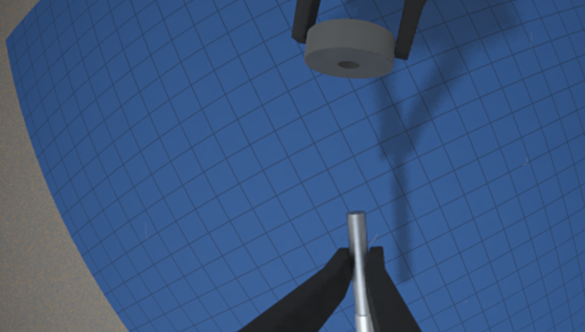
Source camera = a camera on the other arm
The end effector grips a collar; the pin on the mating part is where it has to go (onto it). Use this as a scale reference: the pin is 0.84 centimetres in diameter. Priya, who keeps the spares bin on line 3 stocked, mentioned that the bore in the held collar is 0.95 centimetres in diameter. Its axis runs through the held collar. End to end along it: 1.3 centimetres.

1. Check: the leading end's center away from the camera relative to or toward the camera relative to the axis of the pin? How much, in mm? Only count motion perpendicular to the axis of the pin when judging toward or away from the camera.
Away, 6 mm
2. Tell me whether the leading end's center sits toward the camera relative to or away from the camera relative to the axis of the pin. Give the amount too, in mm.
Away, 6 mm
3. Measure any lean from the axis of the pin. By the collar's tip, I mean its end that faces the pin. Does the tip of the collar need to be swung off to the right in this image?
Yes.
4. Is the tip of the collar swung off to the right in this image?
No.
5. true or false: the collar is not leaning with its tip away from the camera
true
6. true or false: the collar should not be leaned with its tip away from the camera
false
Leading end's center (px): (348, 64)
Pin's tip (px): (355, 212)
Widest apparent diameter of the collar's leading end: 89 px
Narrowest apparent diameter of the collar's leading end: 30 px
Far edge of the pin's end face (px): (355, 210)
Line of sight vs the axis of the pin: 78°
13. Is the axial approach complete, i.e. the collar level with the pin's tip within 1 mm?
No
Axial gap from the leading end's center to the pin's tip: 63 mm
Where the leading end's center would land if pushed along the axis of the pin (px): (358, 209)
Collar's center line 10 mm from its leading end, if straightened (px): (347, 43)
